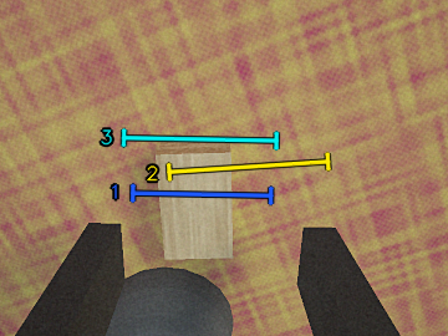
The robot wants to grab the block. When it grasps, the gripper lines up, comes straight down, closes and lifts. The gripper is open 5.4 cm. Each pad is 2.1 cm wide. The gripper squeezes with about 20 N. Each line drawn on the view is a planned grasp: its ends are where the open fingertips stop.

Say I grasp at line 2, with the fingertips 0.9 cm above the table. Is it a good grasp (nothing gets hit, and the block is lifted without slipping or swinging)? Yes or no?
No
